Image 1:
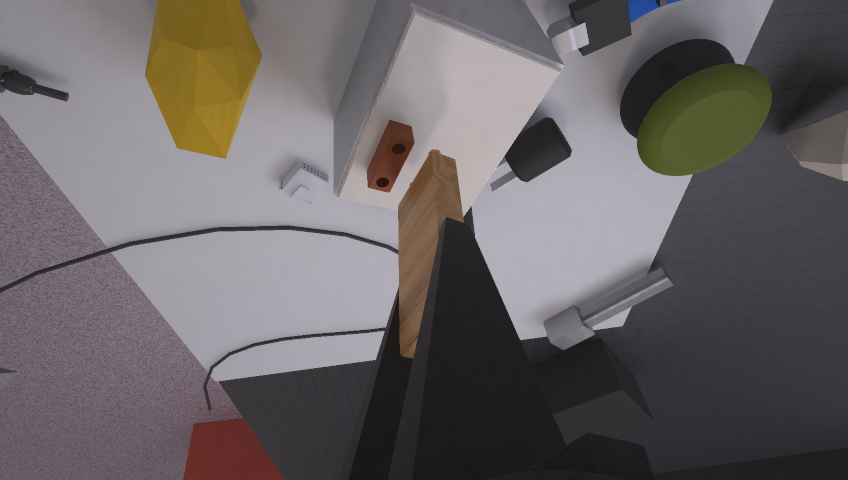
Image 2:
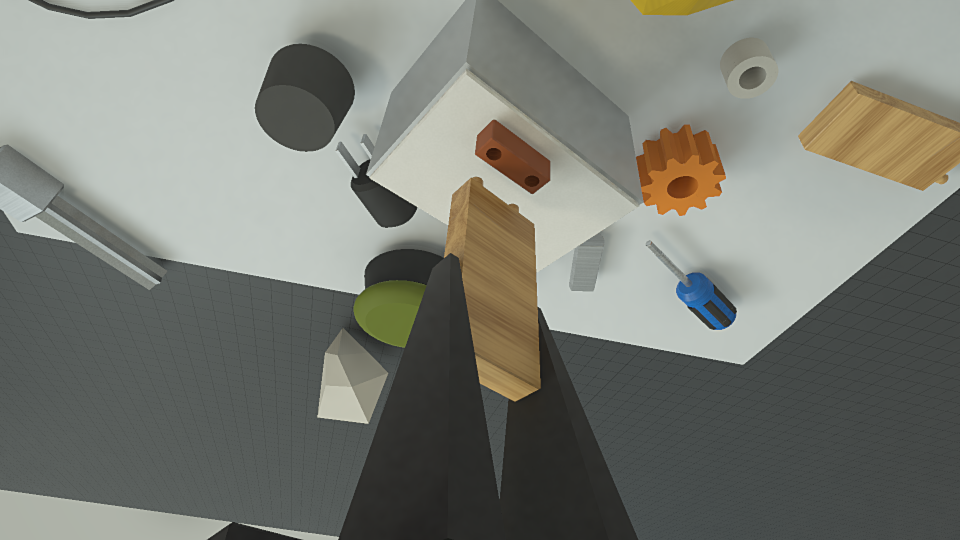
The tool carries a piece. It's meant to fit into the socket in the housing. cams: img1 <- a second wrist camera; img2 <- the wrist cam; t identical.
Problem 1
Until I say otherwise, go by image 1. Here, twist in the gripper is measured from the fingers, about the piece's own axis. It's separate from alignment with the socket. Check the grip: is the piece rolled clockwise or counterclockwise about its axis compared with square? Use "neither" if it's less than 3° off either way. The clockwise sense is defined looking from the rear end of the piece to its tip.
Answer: neither
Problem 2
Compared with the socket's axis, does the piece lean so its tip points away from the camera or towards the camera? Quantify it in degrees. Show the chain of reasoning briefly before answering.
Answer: If it were straight, the piece would be seen about 40° from end-on
It's seen about 39° from end-on
Its rear end leans 40 - 39 = 1° towards the camera, so its tip points away from the camera
Answer: 1° away
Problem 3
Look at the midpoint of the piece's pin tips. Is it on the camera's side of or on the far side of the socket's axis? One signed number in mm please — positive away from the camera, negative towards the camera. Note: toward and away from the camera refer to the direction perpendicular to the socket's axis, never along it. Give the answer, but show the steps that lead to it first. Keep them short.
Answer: Image 1: tip at (424, 169), socket at (390, 166)
Image 2: tip at (494, 194), socket at (513, 168)
Let g be the gap along the axis, d the offset away from image 1's camera, and s the offset to the right in image 1
s ≈ 12.1 mm
In image 1 it looks 2.6 mm out along the axis: 0.63 g + 0.77 d - 0.04 s = 2.6
In image 2 it looks -5.7 mm across the axis (right is positive): -0.98 d - 0.18 s = -5.7
Solving: g = 0.5 mm, d = 3.6 mm
Answer: 3.6
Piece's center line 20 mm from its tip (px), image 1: (427, 207)
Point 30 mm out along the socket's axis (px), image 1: (397, 225)
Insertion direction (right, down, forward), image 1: [-0.12, -0.73, 0.67]
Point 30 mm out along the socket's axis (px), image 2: (510, 237)
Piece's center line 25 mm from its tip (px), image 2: (492, 246)
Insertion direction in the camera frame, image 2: [0.07, -0.77, 0.63]
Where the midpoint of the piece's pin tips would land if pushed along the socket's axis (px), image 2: (494, 193)
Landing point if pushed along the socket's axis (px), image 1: (424, 168)
